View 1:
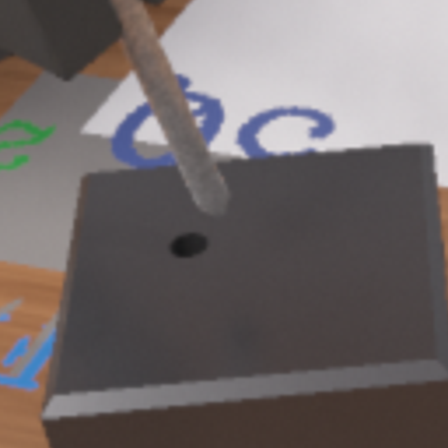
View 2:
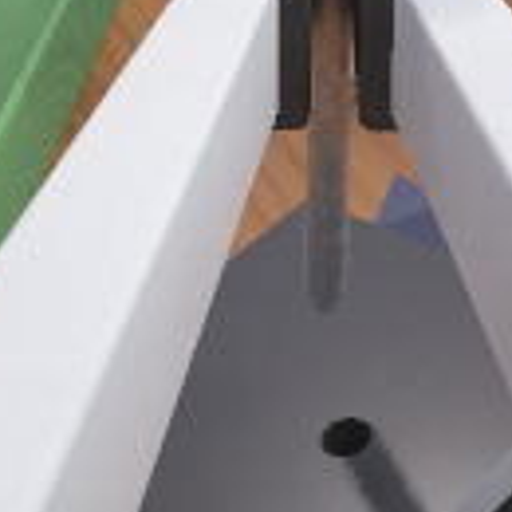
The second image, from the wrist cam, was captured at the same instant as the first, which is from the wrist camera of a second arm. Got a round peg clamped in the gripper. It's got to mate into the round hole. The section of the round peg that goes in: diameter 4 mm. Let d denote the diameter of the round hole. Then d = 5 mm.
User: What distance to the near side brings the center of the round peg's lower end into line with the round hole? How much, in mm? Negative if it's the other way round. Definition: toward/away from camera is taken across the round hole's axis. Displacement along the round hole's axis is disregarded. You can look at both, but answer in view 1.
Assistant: -6.3
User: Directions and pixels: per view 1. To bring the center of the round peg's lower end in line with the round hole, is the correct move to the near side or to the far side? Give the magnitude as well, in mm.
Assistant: 6.3 mm to the far side
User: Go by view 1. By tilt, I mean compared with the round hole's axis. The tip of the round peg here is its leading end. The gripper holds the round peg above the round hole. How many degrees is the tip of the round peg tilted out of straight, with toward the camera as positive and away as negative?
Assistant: -6.5°
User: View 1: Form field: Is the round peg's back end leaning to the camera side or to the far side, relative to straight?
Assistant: The back end leans 6.5° to the camera side.
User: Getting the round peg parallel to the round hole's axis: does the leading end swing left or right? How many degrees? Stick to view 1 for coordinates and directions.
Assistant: 10.0° left
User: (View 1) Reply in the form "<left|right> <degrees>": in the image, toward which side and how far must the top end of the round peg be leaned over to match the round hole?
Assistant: right 10.0
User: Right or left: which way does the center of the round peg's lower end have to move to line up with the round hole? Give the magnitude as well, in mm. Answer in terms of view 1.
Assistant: 4.4 mm left
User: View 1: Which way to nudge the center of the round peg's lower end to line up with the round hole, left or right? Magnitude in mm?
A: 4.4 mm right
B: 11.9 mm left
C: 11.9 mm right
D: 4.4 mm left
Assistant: D
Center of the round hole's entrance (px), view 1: (188,245)
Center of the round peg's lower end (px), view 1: (219,212)
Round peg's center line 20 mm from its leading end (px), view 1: (161,87)
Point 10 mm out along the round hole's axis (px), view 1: (174,179)
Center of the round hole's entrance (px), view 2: (346,437)
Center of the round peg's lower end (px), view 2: (326,308)
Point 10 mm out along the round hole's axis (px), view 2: (325,349)
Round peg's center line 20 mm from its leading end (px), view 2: (328,127)
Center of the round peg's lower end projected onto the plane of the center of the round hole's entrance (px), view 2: (342,380)
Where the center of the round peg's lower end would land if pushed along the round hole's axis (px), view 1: (230,268)
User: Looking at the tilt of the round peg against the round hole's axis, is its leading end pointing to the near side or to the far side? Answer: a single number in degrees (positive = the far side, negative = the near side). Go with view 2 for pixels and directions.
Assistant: +2.0
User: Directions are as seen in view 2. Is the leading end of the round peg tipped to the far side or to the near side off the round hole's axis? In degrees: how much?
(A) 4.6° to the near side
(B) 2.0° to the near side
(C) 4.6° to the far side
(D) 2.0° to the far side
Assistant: D
